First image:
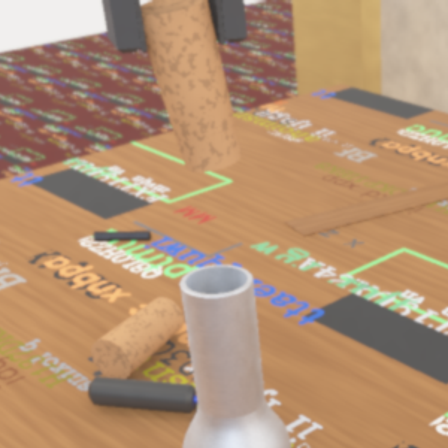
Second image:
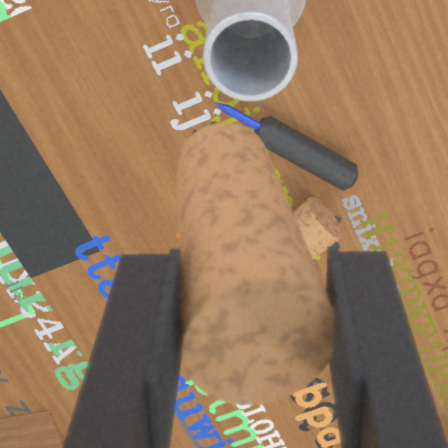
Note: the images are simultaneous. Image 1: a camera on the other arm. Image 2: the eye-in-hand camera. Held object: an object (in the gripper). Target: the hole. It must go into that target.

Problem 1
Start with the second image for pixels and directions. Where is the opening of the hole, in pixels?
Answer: (250, 58)
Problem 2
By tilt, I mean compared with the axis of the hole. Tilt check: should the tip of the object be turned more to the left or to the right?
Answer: right
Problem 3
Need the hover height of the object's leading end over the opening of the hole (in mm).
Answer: 35 mm
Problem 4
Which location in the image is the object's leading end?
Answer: (222, 163)
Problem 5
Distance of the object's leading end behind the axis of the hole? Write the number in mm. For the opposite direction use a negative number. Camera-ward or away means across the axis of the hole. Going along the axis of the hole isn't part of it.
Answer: 9
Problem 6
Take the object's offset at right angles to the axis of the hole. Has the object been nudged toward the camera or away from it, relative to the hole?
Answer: Away from it
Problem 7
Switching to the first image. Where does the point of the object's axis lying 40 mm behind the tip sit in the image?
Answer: (175, 21)
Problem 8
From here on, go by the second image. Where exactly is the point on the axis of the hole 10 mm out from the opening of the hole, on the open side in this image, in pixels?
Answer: (250, 73)
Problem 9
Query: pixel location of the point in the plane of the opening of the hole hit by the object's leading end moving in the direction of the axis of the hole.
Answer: (228, 91)
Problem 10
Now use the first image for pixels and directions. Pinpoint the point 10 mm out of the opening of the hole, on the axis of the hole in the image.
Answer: (213, 250)
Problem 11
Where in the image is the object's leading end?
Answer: (213, 159)
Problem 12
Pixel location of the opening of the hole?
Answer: (216, 279)
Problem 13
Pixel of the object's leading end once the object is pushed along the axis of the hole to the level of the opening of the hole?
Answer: (226, 266)
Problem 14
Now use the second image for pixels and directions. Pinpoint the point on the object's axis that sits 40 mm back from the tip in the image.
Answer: (256, 316)
